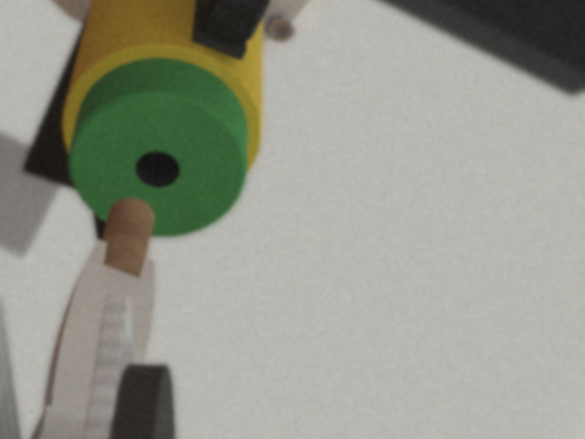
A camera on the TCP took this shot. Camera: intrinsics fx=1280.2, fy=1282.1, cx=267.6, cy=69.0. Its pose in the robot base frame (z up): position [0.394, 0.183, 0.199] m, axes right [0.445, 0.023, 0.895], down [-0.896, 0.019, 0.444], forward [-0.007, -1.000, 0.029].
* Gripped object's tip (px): (132, 215)
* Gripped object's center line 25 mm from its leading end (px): (81, 429)
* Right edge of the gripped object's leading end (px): (154, 218)
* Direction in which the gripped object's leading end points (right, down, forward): [0.05, -0.51, 0.86]
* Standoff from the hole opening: 17.3 mm
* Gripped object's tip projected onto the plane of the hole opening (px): (147, 109)
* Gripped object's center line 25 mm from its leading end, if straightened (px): (99, 430)

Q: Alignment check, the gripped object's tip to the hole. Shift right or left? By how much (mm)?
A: Right, 1.8 mm

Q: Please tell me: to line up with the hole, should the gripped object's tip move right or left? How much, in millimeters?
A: Right, 1.8 mm

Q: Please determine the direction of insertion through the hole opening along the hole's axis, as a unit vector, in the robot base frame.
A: [0.45, -0.87, -0.20]

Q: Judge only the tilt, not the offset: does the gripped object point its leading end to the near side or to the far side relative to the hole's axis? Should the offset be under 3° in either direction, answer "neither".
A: neither

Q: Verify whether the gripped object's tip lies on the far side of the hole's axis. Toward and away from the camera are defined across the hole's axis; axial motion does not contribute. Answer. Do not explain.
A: No

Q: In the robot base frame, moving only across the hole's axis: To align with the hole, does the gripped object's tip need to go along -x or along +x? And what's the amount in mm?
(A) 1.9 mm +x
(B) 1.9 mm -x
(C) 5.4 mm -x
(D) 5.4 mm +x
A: C

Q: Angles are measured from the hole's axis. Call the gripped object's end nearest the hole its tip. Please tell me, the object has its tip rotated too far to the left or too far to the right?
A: Too far to the right.

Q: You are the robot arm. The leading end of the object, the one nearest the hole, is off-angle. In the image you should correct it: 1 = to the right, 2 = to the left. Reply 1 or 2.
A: 2

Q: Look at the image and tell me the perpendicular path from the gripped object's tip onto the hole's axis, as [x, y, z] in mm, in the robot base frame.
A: [-5.4, -3.6, 3.5]

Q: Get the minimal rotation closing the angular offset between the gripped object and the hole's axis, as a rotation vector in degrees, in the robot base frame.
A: [2, 1, -1]

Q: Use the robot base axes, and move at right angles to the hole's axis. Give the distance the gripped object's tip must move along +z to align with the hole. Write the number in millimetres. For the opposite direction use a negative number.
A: +3.5
